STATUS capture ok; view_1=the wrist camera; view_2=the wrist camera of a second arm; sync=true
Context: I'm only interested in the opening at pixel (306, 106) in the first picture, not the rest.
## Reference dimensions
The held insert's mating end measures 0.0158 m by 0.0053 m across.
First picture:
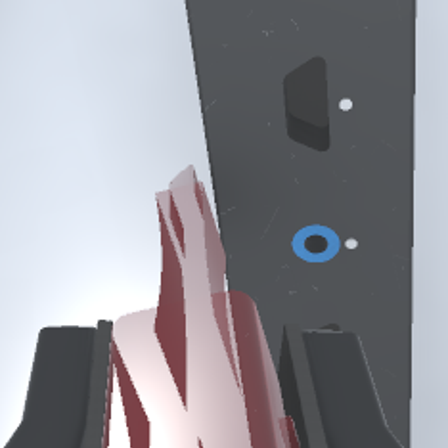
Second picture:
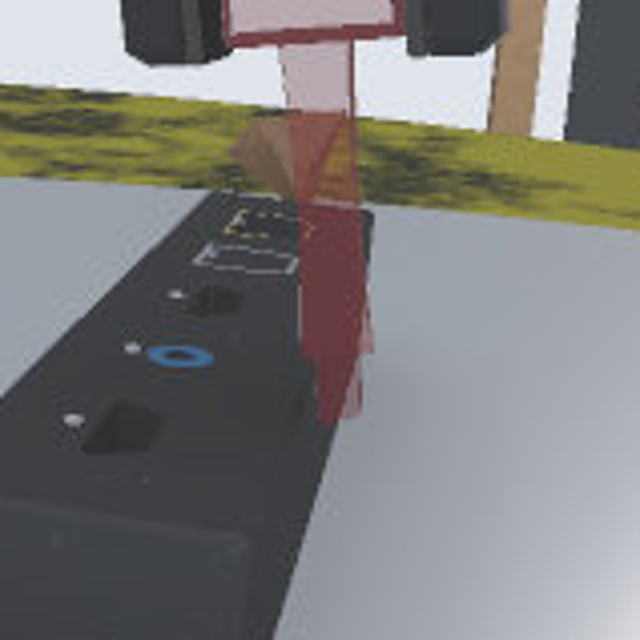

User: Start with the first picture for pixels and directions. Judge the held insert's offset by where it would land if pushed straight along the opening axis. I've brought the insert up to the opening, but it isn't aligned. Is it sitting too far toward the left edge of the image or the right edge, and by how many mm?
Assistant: The left edge, 17.7 mm

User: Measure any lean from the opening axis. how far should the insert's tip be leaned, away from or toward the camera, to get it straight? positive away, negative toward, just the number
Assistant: -3°

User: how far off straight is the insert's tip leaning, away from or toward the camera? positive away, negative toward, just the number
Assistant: +3°

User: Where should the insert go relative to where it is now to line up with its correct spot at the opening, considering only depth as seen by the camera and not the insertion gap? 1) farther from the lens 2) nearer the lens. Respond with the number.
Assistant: 2

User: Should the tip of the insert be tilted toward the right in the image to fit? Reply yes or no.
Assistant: yes

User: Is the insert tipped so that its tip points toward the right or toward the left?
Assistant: Its tip points toward the left.

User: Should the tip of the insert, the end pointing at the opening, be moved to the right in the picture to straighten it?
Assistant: Yes

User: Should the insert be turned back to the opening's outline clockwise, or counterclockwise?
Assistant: clockwise

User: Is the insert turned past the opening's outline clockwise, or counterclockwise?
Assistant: counterclockwise
